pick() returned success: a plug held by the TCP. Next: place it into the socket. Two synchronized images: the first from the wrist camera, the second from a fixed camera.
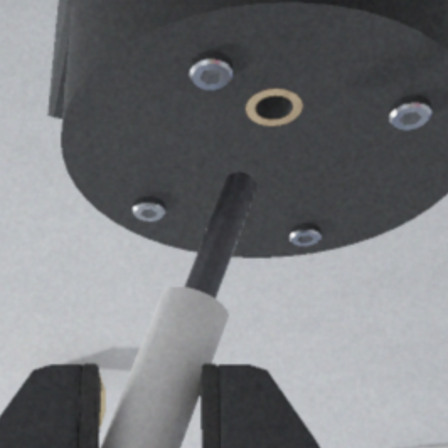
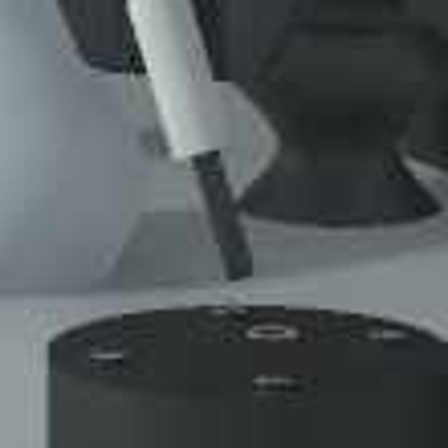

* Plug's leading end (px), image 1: (243, 179)
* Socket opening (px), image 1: (274, 107)
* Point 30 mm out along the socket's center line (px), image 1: (276, 335)
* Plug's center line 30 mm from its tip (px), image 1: (159, 398)
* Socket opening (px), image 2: (272, 333)
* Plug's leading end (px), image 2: (242, 277)
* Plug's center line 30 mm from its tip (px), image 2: (177, 63)
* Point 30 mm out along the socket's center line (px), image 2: (273, 116)
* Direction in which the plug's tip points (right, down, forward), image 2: [0.27, 0.93, 0.25]
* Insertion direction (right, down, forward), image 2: [-0.03, 0.94, 0.33]
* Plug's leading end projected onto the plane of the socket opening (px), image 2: (241, 336)
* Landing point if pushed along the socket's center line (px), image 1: (243, 123)
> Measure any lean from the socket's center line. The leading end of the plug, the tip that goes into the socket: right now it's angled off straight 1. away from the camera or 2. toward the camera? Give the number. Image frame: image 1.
1
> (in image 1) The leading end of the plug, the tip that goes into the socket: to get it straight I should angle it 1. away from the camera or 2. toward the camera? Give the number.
2
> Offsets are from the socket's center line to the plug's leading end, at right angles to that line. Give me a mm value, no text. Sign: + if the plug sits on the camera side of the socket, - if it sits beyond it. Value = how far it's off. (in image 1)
-2.8
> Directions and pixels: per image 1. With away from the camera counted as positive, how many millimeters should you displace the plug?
-2.8 mm
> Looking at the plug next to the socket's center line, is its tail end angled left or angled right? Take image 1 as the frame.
Left
